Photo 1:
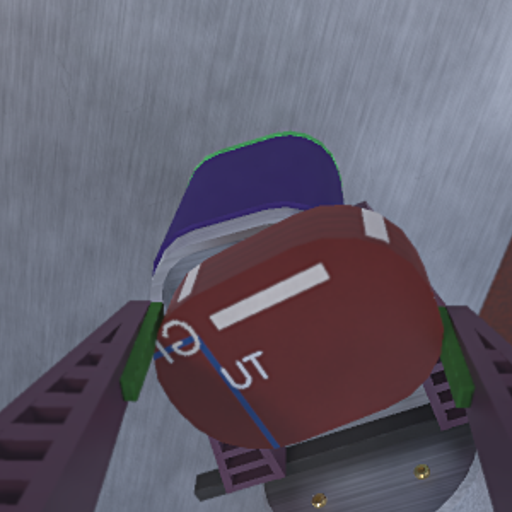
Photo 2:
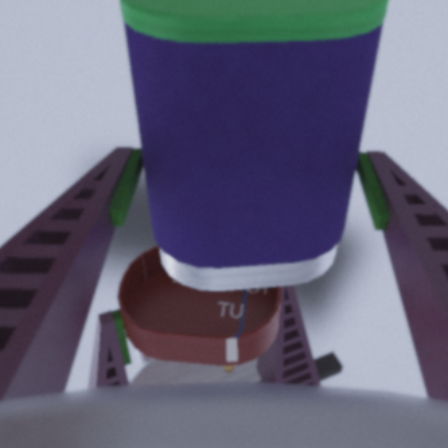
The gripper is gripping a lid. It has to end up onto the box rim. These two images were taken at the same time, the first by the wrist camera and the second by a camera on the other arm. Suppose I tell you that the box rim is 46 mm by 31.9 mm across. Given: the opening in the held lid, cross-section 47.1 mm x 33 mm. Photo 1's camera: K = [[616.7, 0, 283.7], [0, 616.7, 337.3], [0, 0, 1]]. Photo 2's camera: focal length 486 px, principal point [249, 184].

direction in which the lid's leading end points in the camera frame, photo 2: [0.01, -0.78, -0.63]
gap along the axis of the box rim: 24 mm
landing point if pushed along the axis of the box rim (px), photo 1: [298, 257]
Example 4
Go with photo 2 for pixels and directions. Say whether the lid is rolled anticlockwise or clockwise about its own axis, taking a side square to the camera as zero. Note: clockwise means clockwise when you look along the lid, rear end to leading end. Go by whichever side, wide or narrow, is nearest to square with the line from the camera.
anticlockwise
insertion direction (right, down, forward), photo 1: [0.03, -0.56, 0.83]
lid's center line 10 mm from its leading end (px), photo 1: [295, 342]
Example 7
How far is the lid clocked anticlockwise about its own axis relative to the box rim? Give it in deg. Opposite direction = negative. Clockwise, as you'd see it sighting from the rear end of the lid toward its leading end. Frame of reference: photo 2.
+12
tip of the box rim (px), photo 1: [249, 296]
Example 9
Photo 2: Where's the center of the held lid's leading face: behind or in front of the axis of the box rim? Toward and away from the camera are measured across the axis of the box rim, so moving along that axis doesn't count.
behind
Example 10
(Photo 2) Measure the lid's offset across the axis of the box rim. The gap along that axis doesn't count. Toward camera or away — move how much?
6 mm toward the camera.
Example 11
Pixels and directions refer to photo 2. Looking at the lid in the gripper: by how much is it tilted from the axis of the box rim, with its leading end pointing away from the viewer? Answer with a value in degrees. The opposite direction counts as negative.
-1
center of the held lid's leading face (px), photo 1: [297, 313]
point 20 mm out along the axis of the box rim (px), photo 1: [242, 346]
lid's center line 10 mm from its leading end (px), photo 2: [201, 306]
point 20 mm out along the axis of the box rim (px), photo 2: [246, 291]
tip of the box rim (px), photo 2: [248, 241]
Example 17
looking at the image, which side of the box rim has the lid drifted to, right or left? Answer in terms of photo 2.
left
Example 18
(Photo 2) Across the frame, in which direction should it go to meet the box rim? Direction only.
right
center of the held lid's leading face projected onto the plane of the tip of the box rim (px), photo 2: [196, 227]
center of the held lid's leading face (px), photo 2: [200, 285]
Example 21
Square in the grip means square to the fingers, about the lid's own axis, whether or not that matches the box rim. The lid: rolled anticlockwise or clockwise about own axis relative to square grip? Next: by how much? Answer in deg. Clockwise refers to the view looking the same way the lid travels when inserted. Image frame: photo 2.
29° anticlockwise
